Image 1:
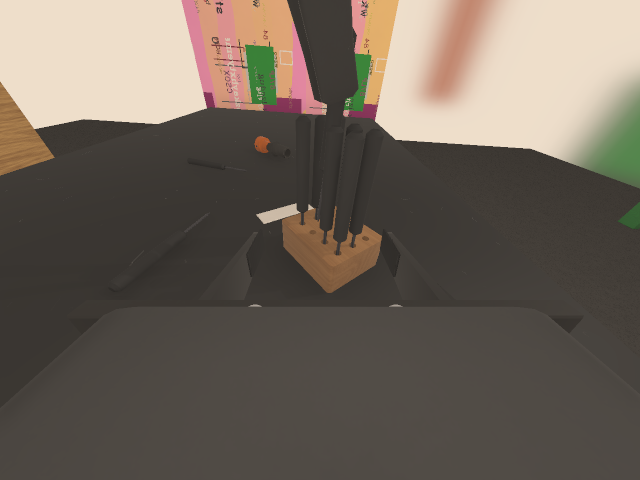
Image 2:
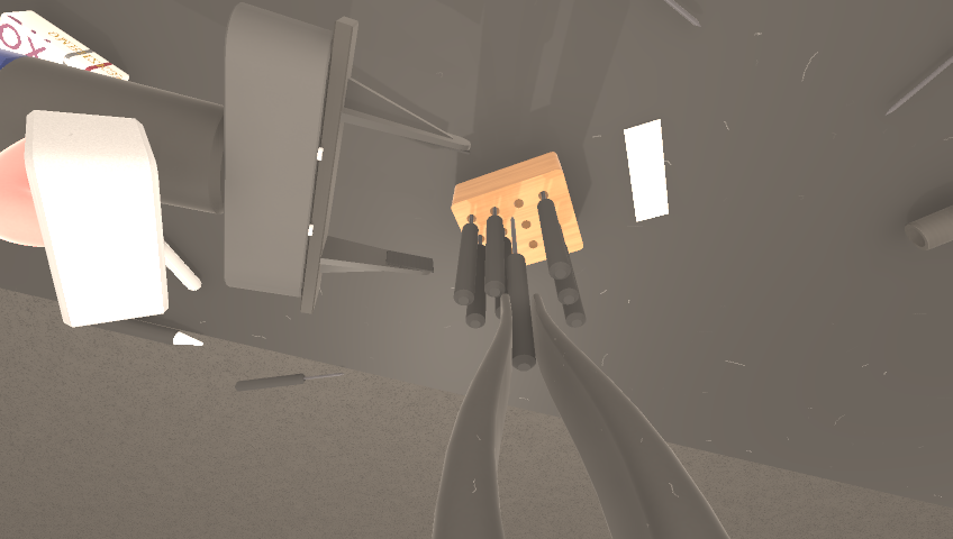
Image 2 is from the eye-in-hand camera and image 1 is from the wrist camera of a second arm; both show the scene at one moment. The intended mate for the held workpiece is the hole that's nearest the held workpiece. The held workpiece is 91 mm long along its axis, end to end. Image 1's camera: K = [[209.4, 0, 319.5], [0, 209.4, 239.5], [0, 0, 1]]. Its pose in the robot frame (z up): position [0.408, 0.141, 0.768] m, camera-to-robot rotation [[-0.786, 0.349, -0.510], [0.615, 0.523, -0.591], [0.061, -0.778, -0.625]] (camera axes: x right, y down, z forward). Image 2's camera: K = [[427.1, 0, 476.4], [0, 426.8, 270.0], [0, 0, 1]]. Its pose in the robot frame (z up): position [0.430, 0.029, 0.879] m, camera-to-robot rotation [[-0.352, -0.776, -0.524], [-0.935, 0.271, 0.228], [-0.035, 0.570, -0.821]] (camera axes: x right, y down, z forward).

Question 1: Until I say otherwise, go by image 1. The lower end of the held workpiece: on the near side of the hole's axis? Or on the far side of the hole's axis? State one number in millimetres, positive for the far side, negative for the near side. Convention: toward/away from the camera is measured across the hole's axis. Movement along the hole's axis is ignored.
-2.7
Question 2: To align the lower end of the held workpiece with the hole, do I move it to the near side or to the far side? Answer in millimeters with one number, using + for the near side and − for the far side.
-2.7
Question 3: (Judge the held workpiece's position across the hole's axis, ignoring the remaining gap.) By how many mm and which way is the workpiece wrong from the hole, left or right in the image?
3.0 mm right
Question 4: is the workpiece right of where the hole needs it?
yes
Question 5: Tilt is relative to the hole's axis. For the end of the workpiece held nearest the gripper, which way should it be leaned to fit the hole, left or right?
left
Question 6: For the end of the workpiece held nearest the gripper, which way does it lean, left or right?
right
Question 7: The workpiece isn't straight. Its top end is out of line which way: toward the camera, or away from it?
away
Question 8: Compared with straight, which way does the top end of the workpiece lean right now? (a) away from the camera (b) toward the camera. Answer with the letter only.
a
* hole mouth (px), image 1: [312, 232]
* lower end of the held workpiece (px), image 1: [317, 222]
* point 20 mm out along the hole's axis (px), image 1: [314, 206]
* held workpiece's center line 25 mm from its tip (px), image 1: [323, 185]
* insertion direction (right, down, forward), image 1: [-0.06, 0.78, 0.63]
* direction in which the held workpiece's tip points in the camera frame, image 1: [-0.14, 0.79, 0.59]
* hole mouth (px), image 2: [518, 203]
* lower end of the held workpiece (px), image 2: [512, 216]
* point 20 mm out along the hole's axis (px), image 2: [520, 222]
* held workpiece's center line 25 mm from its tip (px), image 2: [514, 246]
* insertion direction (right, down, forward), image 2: [0.03, -0.57, 0.82]
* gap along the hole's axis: 10.4 mm
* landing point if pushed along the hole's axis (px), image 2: [511, 207]
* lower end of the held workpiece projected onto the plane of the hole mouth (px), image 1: [317, 234]
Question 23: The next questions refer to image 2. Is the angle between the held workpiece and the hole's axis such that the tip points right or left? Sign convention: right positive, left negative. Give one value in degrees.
0
